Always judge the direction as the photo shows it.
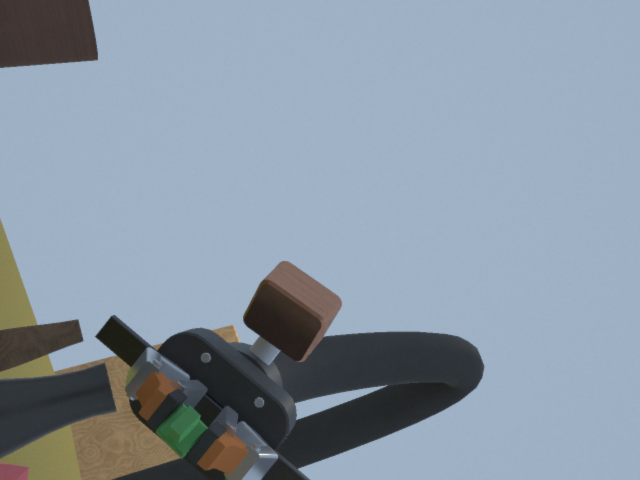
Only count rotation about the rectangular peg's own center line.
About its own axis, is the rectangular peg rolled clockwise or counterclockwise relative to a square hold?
Clockwise
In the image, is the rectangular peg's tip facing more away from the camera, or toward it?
Toward
